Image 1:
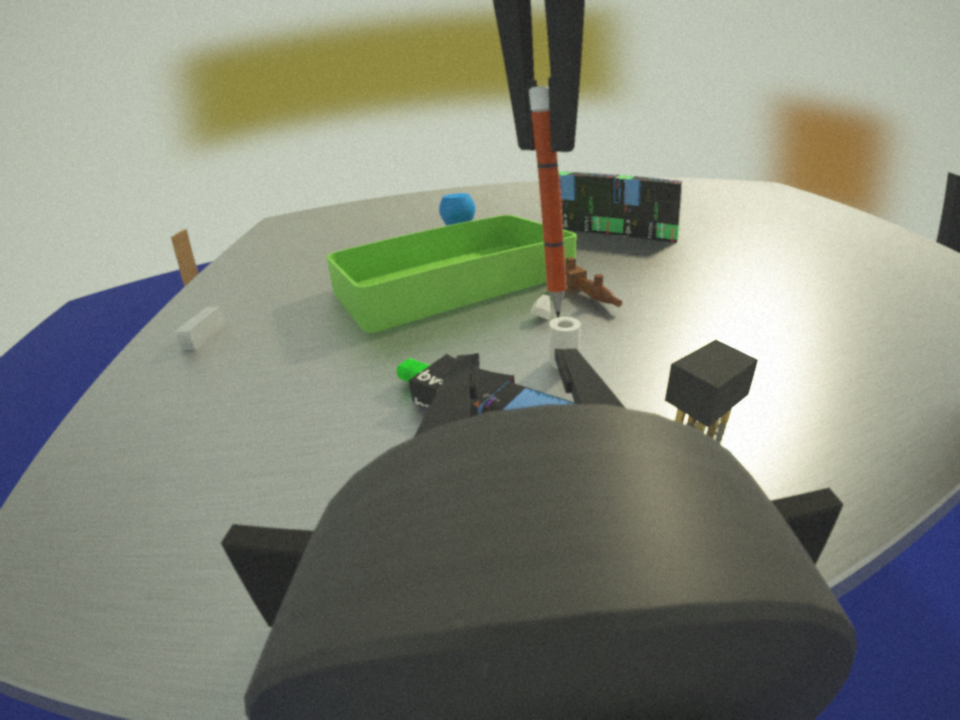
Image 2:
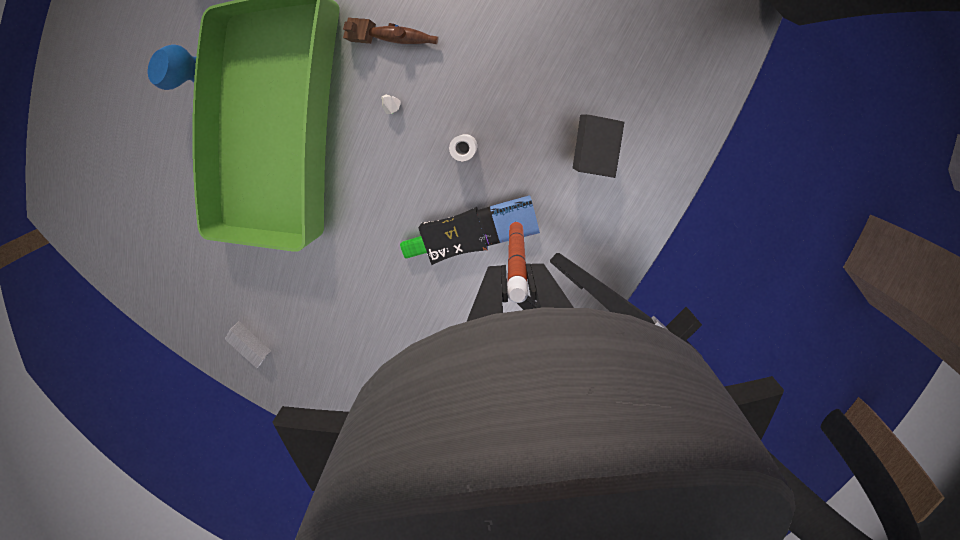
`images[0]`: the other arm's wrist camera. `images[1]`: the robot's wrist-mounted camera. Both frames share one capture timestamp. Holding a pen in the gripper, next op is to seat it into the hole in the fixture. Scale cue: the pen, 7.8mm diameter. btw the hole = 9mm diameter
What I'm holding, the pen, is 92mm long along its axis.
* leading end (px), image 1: (558, 317)
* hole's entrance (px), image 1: (565, 323)
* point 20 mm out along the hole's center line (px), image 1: (565, 289)
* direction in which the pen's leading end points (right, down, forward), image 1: [0.12, 0.86, 0.49]
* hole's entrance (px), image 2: (462, 148)
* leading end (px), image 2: (516, 221)
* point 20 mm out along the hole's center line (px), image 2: (459, 150)
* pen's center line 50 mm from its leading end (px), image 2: (516, 253)
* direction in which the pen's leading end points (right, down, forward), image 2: [0.07, -0.42, 0.91]
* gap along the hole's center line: 29 mm
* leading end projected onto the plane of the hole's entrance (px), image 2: (513, 210)
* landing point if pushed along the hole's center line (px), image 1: (557, 376)
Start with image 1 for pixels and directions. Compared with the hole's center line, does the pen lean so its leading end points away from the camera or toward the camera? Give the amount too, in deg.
0°
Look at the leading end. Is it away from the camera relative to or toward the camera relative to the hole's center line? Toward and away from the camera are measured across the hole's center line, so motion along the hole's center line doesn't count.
toward
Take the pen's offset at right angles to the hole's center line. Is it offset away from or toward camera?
Toward
